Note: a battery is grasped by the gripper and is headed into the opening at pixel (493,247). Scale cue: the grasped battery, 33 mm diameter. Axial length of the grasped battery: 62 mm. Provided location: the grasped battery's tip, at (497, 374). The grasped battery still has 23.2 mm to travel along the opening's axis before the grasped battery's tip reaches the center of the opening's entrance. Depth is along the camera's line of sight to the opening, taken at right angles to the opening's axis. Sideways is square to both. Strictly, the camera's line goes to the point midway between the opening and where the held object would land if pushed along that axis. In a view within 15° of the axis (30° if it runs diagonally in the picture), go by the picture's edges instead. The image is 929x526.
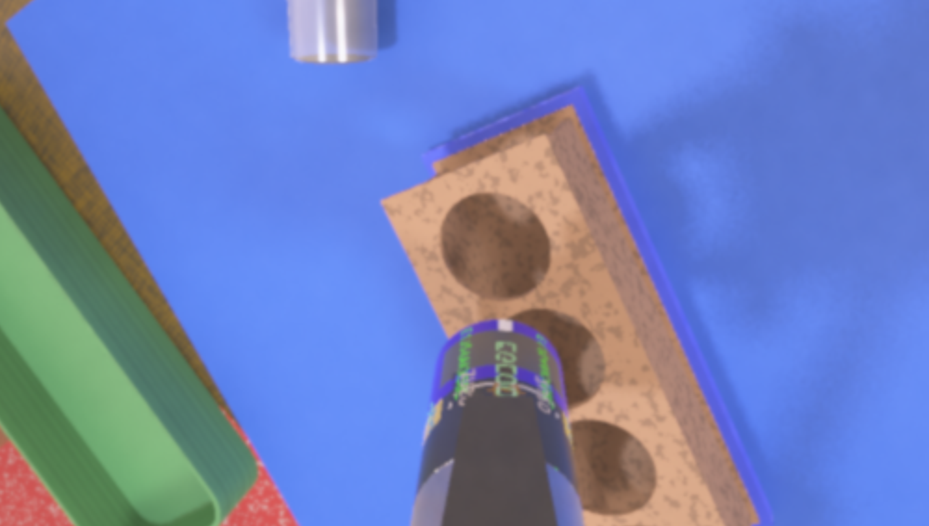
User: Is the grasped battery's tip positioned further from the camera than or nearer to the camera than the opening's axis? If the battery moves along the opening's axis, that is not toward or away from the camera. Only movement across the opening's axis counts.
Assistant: Further

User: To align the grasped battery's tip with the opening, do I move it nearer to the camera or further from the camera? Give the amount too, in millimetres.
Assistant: Nearer, 18.1 mm

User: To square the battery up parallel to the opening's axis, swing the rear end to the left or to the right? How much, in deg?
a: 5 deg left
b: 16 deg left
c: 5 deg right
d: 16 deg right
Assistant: b

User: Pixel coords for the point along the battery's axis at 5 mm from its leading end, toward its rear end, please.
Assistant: (497, 387)

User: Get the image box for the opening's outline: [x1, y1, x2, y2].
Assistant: [439, 192, 551, 300]

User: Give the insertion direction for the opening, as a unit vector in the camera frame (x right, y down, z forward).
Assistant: [0.28, -0.24, 0.93]

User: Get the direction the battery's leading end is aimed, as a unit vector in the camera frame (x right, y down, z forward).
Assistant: [0.00, -0.28, 0.96]

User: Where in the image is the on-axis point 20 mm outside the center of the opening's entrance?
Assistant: (471, 279)

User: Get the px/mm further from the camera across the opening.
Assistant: 3.1

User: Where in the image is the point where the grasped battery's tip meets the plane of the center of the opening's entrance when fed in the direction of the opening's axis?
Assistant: (520, 327)
